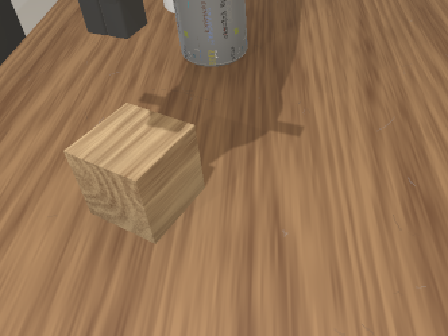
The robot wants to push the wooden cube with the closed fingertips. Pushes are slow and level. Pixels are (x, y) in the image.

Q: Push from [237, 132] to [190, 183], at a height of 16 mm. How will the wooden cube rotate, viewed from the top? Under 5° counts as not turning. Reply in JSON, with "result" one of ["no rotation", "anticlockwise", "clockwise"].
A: {"result": "clockwise"}
